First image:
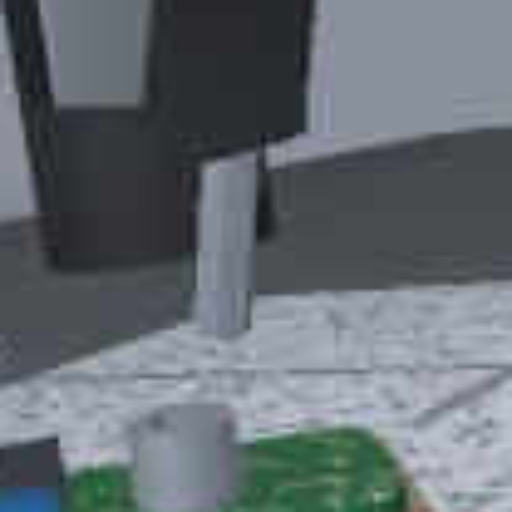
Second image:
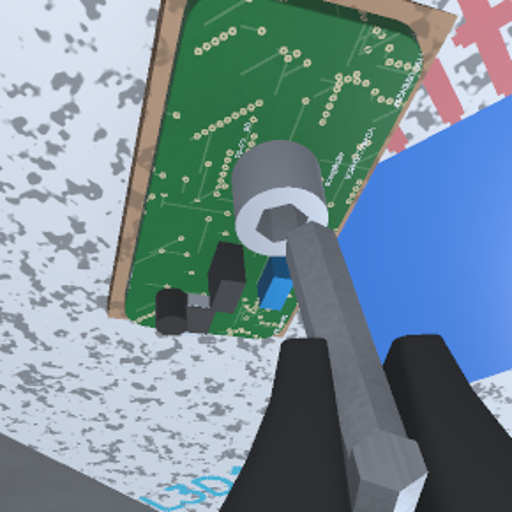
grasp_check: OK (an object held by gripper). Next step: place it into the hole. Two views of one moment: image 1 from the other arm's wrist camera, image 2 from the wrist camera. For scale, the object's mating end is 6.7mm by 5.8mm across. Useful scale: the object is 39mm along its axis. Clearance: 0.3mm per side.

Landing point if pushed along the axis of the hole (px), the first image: (233, 411)
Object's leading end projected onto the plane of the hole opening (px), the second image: (300, 189)
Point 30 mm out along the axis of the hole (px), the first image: (138, 156)
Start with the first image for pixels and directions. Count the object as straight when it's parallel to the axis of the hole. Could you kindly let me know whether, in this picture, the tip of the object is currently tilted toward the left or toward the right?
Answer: The tip is tilted toward the left.
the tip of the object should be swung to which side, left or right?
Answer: right
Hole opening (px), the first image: (178, 418)
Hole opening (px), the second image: (281, 223)
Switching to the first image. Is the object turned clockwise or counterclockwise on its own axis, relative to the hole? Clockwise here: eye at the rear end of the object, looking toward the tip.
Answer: Counterclockwise
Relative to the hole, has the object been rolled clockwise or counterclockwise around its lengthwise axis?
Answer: Counterclockwise
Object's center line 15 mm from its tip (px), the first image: (228, 200)
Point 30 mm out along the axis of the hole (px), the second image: (307, 415)
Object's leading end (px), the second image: (308, 241)
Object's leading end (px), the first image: (221, 333)
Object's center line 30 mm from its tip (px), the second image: (367, 430)
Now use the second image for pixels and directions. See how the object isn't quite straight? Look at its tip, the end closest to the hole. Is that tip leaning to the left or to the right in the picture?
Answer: Left
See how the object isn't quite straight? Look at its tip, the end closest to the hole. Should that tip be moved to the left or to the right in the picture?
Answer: Right
